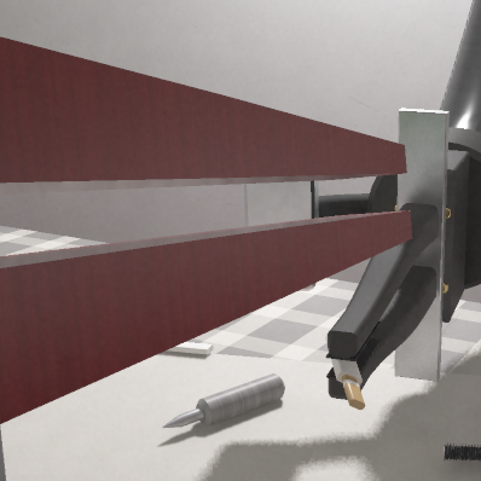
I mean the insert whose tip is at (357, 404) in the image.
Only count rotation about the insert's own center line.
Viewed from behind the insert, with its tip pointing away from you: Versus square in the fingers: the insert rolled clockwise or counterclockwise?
counterclockwise
